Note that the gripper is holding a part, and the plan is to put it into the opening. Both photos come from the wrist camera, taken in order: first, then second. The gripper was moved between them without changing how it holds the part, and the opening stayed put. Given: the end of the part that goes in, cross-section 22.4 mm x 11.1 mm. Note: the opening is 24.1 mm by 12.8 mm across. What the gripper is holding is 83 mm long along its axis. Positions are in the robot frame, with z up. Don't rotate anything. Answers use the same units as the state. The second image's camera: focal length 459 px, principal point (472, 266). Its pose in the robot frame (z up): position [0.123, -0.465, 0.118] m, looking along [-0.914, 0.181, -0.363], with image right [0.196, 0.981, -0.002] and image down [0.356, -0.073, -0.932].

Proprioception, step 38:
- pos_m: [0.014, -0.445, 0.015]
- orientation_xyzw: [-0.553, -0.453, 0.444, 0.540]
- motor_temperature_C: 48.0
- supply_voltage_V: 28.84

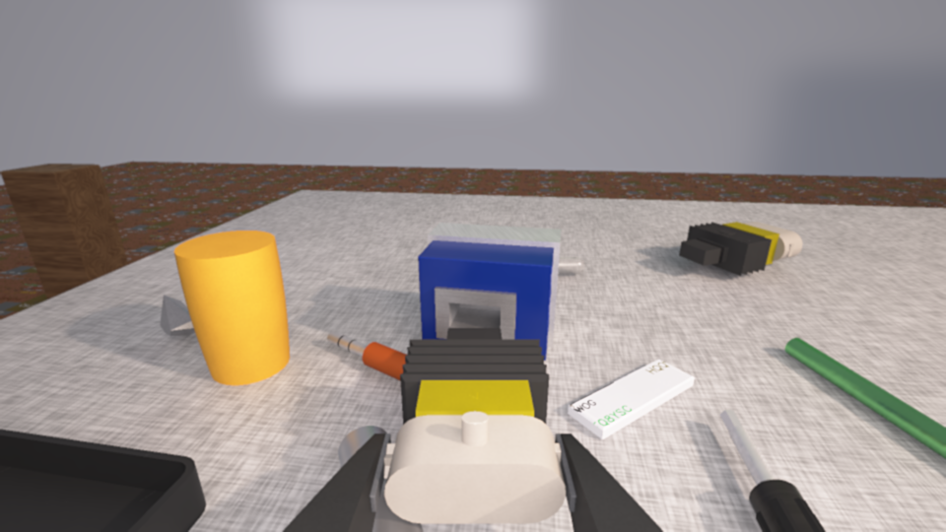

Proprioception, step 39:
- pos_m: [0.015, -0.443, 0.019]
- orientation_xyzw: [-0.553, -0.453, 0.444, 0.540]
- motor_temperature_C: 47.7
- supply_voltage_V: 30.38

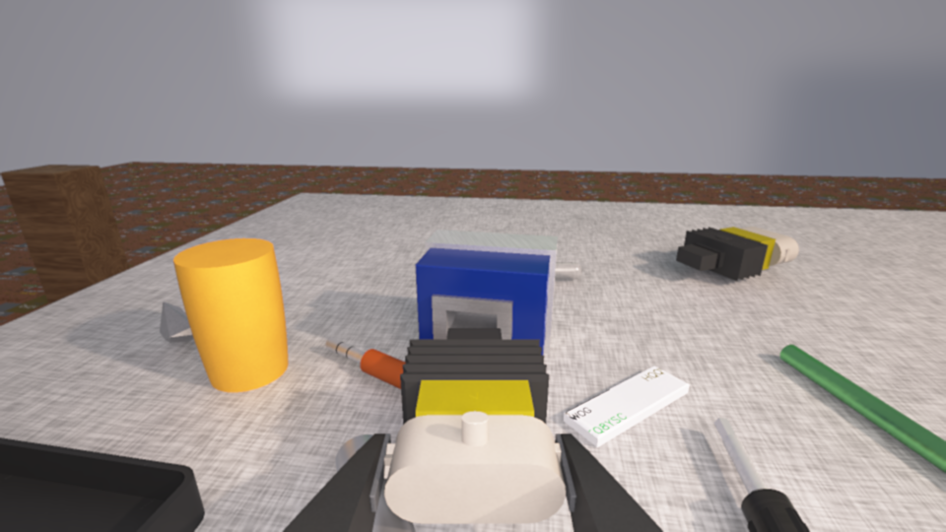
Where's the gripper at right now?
[0.015, -0.443, 0.019]
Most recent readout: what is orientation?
[-0.553, -0.453, 0.444, 0.540]
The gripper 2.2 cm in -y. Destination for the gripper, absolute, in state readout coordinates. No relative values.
[0.015, -0.465, 0.019]
